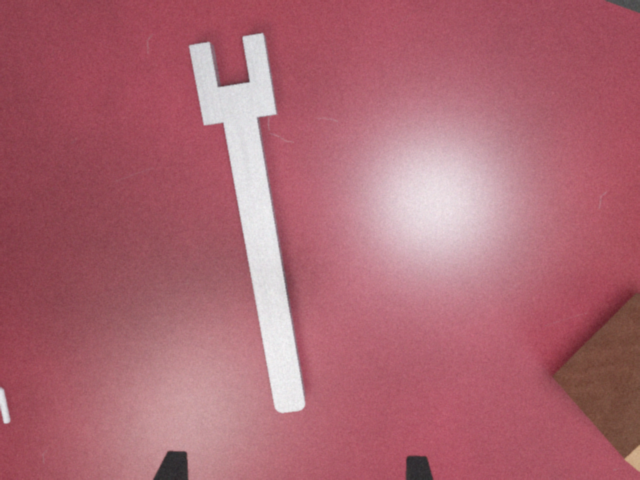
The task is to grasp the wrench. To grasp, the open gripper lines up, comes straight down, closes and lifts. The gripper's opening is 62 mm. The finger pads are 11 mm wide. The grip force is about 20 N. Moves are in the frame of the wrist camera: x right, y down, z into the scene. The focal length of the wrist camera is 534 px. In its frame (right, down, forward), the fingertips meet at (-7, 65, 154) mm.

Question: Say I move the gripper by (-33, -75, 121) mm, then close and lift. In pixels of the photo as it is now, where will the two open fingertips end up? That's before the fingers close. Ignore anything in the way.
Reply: (182, 220) and (302, 221)

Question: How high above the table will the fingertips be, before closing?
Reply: 5 mm

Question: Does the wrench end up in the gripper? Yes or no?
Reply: Yes

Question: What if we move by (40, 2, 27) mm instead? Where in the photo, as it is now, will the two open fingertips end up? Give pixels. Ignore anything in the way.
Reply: (326, 435) and (510, 439)
